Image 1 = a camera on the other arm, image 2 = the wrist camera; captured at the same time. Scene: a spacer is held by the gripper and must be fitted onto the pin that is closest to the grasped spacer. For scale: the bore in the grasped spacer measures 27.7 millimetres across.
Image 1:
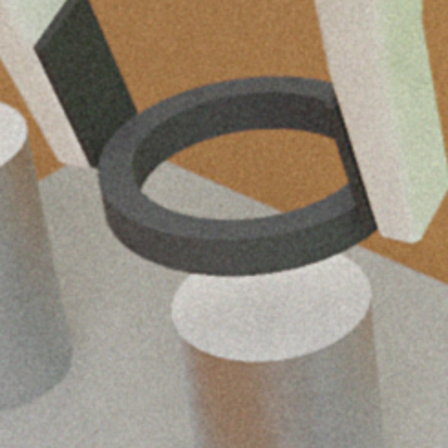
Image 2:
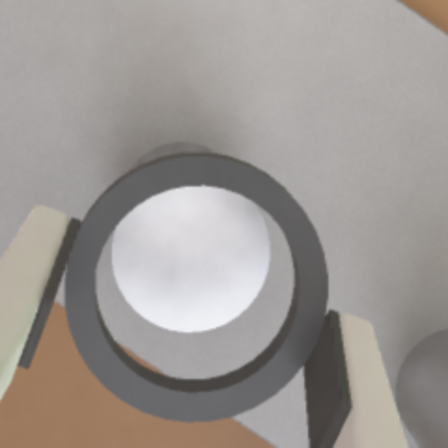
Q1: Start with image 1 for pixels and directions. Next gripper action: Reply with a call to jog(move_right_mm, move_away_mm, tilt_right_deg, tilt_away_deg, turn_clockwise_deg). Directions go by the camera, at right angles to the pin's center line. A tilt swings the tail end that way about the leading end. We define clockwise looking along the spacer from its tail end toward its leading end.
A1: jog(0.2, 0.1, 0, 0, 0)
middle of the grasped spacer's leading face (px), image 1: (254, 190)
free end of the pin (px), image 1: (270, 300)
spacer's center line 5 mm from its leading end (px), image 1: (250, 154)
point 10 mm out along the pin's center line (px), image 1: (262, 232)
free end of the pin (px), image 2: (191, 252)
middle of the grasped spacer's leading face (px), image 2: (195, 279)
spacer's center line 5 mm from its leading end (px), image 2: (197, 288)
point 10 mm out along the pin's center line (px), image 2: (194, 267)
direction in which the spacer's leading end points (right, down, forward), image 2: [-0.07, 0.01, 1.00]
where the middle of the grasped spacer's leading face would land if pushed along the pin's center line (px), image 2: (190, 253)
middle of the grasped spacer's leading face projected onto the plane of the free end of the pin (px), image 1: (269, 300)
